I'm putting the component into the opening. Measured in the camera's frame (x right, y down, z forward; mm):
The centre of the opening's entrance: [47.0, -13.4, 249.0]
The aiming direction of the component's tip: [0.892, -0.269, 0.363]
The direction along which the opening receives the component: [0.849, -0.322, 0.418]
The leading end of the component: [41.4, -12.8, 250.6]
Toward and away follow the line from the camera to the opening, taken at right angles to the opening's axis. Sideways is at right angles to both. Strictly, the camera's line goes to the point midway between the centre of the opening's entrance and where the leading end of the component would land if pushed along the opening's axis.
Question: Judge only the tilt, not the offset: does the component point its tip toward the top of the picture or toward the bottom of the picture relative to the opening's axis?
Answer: Down
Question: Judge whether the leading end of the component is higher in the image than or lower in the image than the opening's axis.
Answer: Higher
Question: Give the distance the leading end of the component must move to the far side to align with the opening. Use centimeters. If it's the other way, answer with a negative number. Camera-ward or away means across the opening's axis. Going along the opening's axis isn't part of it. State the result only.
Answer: -0.37
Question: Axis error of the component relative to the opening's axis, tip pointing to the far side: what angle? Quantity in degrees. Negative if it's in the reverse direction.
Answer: -3
